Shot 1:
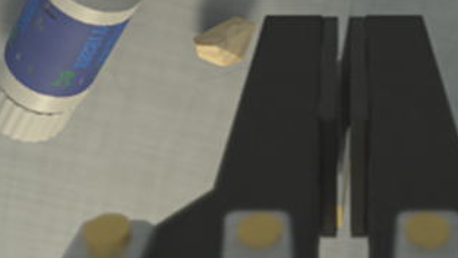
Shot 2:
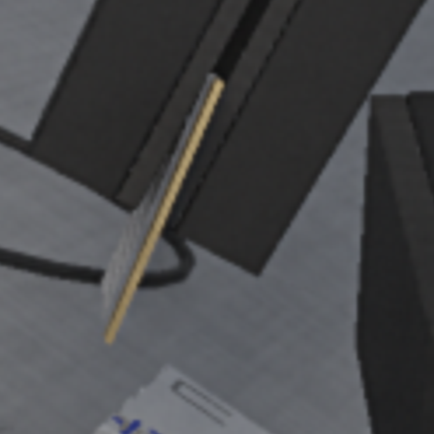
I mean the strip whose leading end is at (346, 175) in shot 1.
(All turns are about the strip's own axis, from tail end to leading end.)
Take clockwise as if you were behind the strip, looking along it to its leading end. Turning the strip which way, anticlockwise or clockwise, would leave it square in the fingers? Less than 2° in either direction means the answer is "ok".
Anticlockwise
